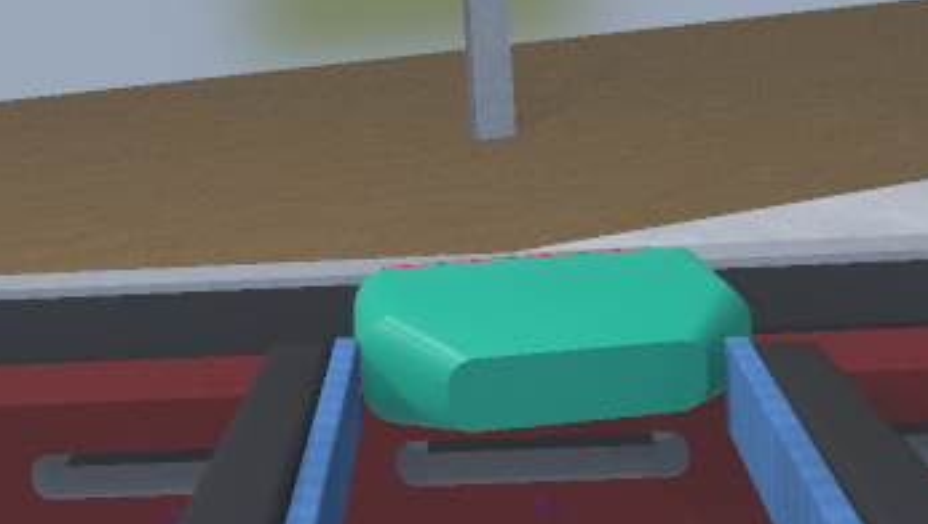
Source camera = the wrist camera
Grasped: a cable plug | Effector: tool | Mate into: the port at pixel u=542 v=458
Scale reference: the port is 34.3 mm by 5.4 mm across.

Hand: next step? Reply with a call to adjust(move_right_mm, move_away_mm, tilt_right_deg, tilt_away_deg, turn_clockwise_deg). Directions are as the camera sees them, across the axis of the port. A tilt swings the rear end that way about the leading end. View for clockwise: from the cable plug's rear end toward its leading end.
adjust(-0.1, 23.1, -10, -1, -2)
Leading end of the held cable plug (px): [518, 276]
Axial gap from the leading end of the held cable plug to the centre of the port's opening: 3.0 mm
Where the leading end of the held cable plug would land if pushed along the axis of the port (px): [516, 266]
